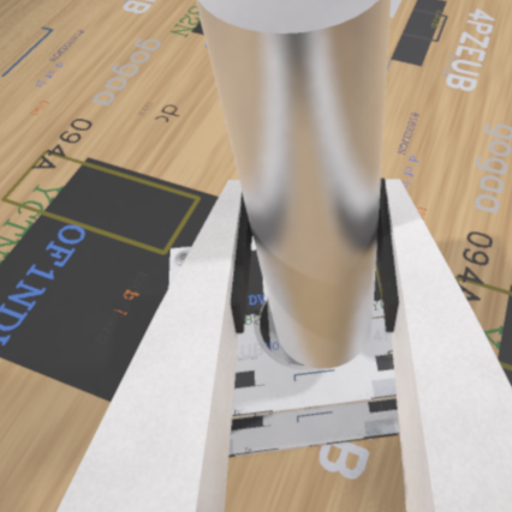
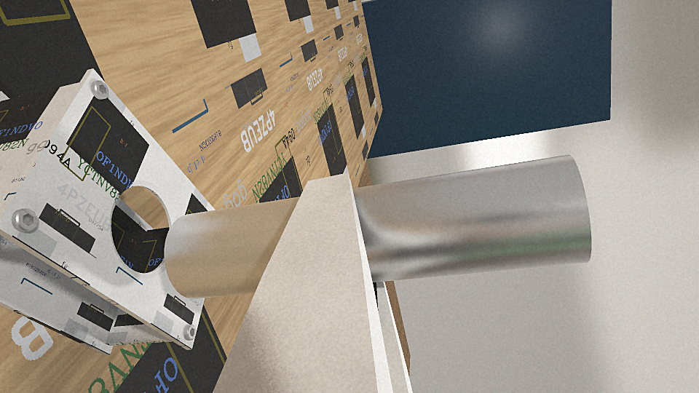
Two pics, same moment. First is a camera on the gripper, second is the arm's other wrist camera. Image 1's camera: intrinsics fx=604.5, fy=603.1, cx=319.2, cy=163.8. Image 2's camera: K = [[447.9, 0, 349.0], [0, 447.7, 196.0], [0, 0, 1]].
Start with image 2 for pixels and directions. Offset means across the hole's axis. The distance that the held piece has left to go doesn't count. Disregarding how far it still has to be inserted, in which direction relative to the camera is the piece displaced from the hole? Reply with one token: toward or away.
toward
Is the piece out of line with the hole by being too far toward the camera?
Yes
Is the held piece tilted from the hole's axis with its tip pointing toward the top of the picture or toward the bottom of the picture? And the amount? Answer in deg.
0°
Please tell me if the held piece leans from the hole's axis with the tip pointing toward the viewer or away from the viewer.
Away
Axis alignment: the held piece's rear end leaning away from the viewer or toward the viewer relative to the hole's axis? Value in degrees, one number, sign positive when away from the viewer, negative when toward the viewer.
-3
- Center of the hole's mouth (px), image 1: (306, 318)
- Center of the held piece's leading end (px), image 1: (323, 321)
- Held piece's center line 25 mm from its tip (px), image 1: (320, 285)
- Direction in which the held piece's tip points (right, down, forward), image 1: [0.04, 0.63, 0.78]
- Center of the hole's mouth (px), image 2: (147, 228)
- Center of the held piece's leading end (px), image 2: (193, 256)
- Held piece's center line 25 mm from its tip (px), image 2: (253, 248)
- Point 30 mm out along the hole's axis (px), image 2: (215, 219)
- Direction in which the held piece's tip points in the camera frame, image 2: [-0.95, 0.14, 0.29]
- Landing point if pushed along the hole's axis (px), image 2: (144, 261)
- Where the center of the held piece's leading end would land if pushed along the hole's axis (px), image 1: (323, 348)
